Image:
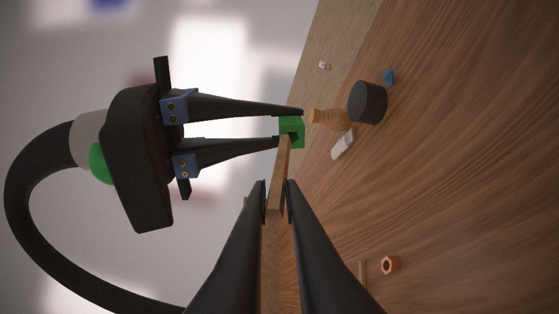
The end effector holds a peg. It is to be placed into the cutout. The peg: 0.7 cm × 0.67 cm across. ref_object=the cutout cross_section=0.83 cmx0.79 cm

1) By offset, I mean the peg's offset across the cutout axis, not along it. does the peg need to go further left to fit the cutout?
no
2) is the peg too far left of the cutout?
yes
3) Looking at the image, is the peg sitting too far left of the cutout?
Yes
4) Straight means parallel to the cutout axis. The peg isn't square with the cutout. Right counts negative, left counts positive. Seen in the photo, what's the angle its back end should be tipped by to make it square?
-7°
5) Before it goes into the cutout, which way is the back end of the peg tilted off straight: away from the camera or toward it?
The back end is tilted 2° toward the camera.
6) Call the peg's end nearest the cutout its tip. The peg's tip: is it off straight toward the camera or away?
Away, by 2°.
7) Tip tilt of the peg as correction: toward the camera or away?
As correction, the tip should be tilted 2° toward the camera.
